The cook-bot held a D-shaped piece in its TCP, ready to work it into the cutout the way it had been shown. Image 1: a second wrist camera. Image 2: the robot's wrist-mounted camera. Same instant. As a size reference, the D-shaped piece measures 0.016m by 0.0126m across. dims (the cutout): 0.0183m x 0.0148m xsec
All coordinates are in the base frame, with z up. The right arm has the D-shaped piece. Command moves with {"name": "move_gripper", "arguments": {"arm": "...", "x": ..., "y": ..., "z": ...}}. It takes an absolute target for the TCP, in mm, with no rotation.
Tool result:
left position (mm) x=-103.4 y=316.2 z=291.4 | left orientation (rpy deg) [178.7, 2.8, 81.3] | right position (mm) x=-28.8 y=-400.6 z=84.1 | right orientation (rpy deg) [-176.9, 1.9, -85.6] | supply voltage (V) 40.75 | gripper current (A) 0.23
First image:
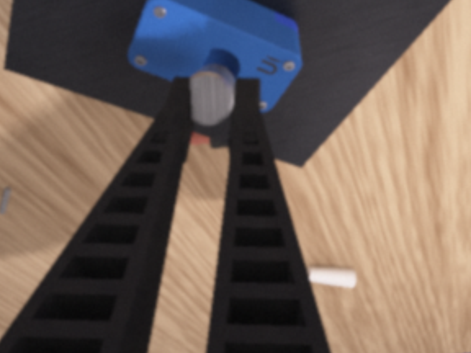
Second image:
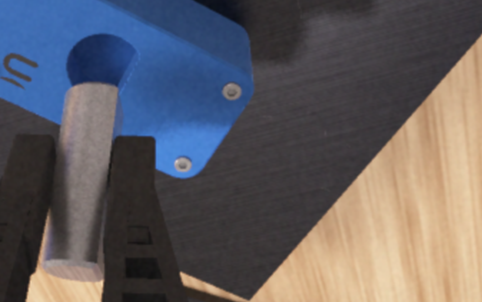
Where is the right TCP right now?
x=-28.8 y=-400.6 z=84.1
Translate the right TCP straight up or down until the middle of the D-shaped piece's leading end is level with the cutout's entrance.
{"name": "move_gripper", "arguments": {"arm": "right", "x": -28.8, "y": -400.6, "z": 72.4}}
